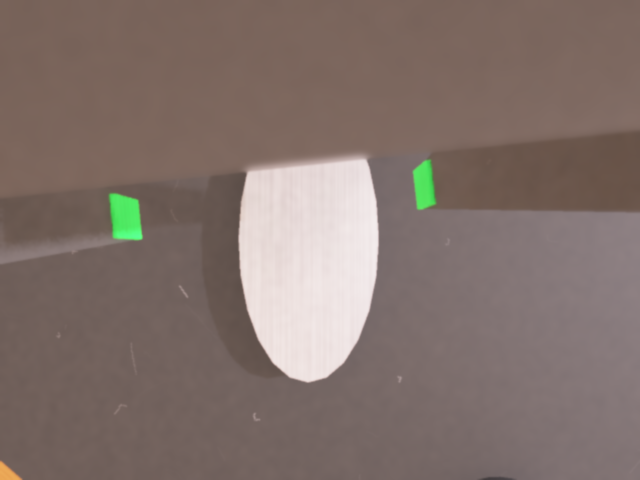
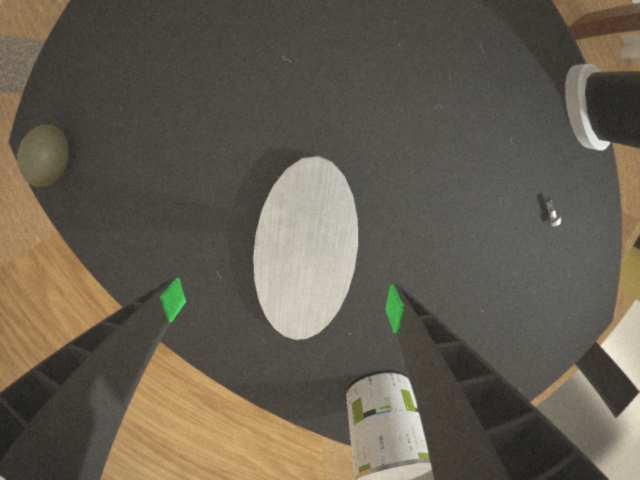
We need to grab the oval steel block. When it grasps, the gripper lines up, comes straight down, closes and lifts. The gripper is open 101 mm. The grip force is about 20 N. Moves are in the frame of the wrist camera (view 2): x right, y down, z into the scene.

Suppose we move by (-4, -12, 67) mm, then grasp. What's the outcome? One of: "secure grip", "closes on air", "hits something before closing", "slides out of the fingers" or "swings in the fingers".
secure grip
